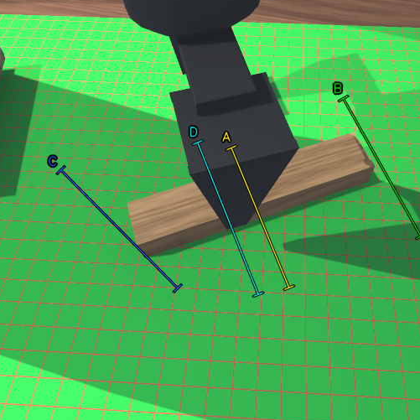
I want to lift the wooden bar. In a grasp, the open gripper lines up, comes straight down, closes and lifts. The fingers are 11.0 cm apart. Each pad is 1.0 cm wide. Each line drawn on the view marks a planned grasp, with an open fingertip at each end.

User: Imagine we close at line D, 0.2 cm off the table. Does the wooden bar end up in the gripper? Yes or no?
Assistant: Yes
